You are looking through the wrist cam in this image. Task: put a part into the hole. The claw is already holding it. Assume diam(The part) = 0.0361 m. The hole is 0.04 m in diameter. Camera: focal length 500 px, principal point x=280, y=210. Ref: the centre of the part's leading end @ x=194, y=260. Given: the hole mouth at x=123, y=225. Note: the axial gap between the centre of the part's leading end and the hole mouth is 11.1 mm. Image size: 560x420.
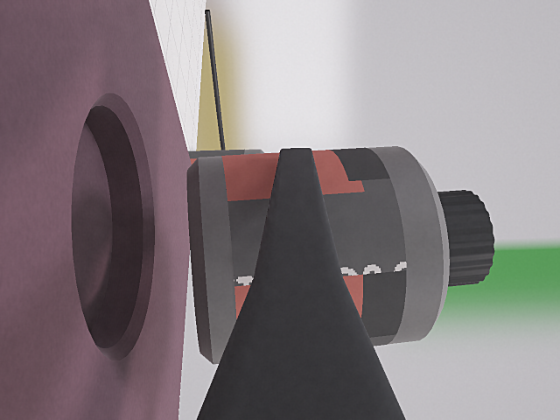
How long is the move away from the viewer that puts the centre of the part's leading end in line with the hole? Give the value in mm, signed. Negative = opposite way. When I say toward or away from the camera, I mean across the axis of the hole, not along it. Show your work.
Leading end at x=194, y=260, hole at x=123, y=225
Gap along the axis ≈ 11.1 mm
Pushed straight in, it lands at x=131, y=262
Its miss has a component of 7.2 px away from the viewer
Scale that way ≈ 1.69 px/mm
Offset = 7.2 / 1.69 = 4.3 mm
Answer: -4.3
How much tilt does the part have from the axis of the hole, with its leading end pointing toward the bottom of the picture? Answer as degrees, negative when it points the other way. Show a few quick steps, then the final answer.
Leading end at x=194, y=260
50 mm back along its center line: x=458, y=237
If it were straight, that would be at x=475, y=251
The difference has a component of 13.4 px toward the top of the picture
At about 5.43 px/mm, that's 13.4 / 5.43 = 2.5 mm
Its tail end leans asin(2.5 / 50) = 3° that way, so its leading end points toward the bottom of the picture
Answer: 3
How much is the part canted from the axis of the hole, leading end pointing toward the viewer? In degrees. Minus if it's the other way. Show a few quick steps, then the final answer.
If it were straight, the part would be seen about 81° from end-on
It's seen about 88° from end-on
Its tail end leans 88 - 81 = 7° away from the viewer, so its leading end points toward the viewer
Answer: 7
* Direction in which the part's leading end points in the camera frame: [-0.99, 0.07, -0.14]
